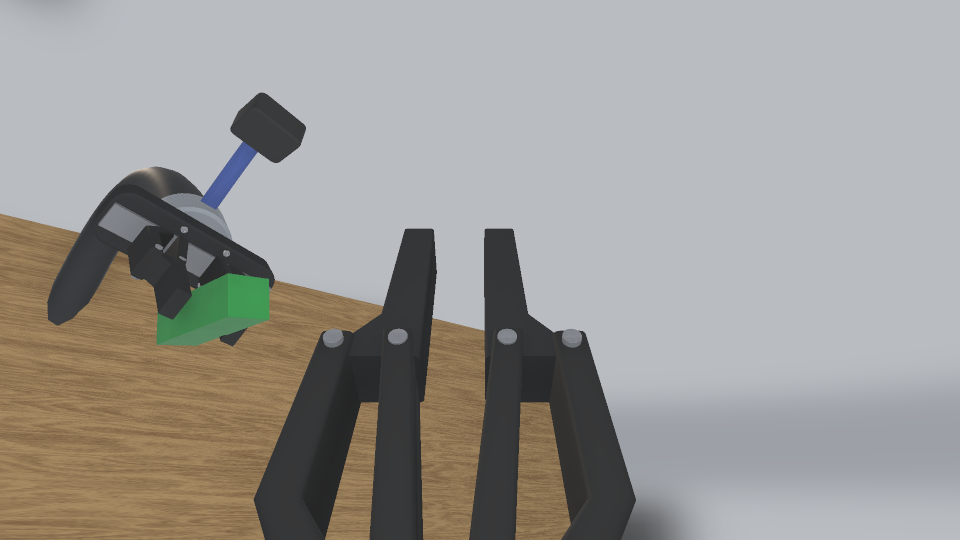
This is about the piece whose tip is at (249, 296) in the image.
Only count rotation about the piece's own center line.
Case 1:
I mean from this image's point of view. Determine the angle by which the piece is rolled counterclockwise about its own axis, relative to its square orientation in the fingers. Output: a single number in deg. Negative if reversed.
22.3
